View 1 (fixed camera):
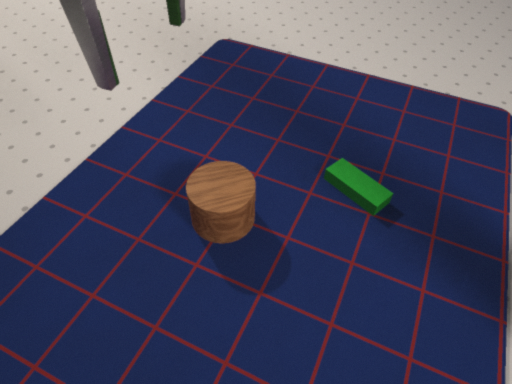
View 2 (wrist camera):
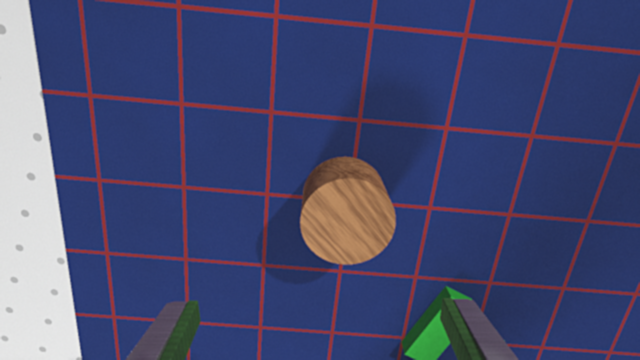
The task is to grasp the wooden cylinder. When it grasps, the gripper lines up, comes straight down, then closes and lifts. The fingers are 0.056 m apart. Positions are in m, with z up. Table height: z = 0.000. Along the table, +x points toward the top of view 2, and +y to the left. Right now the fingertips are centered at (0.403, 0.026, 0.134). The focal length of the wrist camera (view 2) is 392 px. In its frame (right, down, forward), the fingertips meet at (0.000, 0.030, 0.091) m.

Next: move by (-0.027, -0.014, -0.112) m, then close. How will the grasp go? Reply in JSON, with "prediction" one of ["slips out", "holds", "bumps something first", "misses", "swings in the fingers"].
{"prediction": "holds"}
